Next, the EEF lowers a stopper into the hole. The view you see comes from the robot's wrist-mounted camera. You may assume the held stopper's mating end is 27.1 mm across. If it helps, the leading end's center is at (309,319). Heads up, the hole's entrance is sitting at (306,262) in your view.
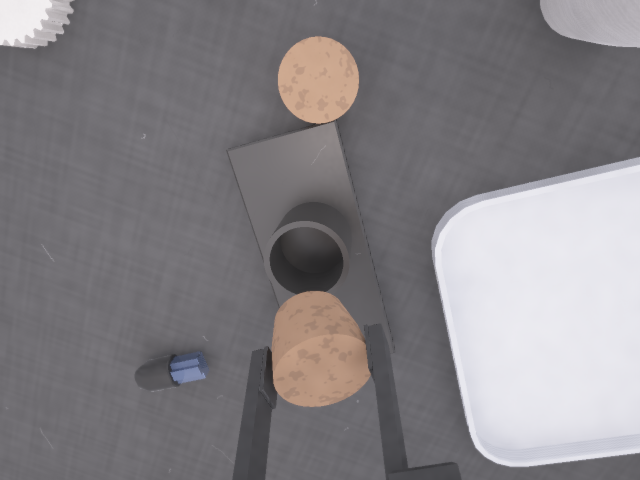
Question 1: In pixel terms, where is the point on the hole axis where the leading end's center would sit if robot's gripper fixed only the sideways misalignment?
(295,293)
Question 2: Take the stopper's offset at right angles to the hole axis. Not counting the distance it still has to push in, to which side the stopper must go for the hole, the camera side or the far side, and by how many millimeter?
To the camera side, 7.3 mm.
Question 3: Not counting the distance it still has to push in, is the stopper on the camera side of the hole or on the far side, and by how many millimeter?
On the far side, 7.3 mm.
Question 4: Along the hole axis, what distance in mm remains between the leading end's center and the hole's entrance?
26.6 mm
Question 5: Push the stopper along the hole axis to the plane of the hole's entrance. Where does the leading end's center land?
(318,284)
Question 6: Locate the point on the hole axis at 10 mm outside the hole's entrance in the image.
(302,273)
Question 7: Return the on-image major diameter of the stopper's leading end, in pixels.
71 px
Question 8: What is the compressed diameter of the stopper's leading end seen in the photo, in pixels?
52 px
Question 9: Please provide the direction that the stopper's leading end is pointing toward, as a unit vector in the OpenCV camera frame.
[-0.20, -0.52, 0.83]
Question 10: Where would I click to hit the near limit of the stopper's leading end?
(320,291)
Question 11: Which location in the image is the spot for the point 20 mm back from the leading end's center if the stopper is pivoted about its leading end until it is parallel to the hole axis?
(301,354)
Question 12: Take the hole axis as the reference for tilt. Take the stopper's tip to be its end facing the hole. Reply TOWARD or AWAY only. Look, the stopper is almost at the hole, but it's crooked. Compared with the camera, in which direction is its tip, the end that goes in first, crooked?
TOWARD
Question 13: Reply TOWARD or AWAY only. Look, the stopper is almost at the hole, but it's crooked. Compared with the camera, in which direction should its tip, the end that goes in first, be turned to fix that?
AWAY
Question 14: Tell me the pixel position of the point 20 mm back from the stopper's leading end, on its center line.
(322,366)
